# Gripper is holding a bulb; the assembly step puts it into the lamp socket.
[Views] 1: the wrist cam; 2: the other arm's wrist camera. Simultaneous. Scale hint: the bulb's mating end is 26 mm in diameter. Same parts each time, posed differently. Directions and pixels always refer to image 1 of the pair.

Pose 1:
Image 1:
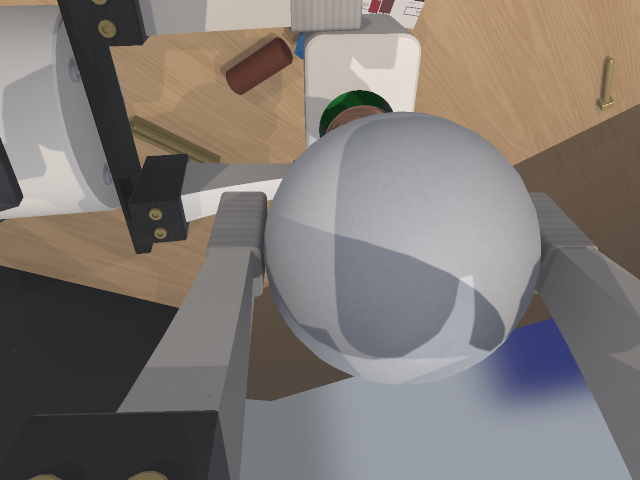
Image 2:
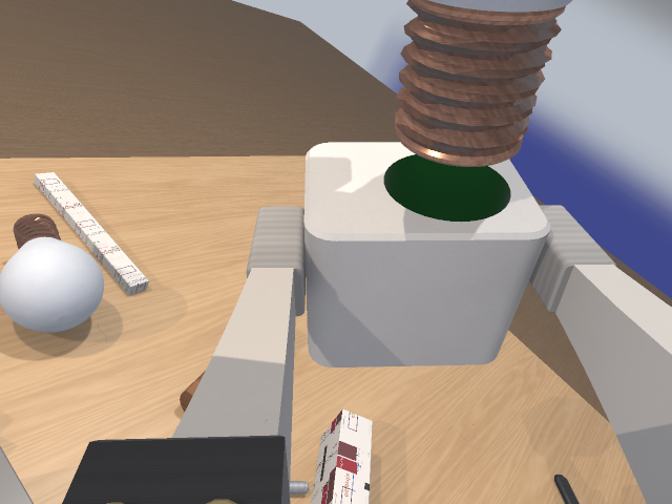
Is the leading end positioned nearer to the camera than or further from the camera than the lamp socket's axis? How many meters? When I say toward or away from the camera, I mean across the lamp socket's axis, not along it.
0.0000 m
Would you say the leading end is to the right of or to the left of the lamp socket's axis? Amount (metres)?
0.0000 m

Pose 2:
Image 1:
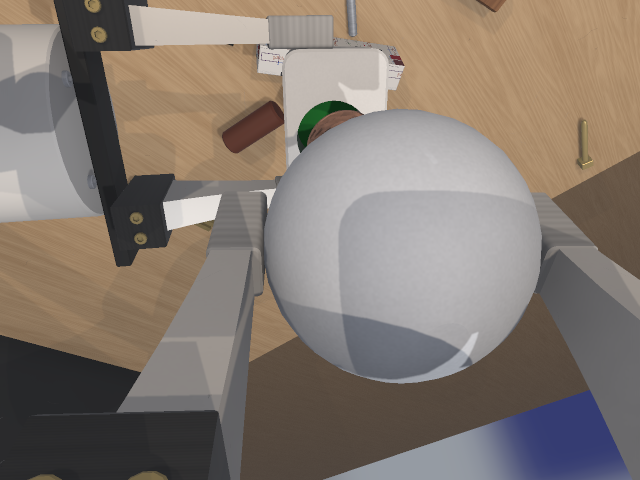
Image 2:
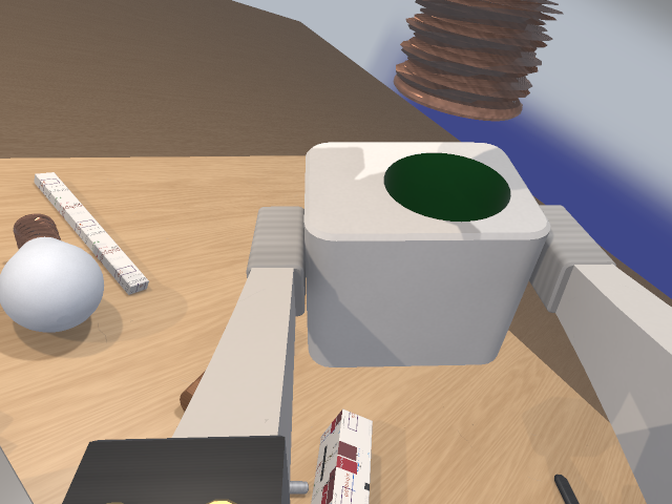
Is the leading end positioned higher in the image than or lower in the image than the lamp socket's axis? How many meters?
0.0012 m higher
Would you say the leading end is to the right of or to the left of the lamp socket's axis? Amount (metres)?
0.0018 m right
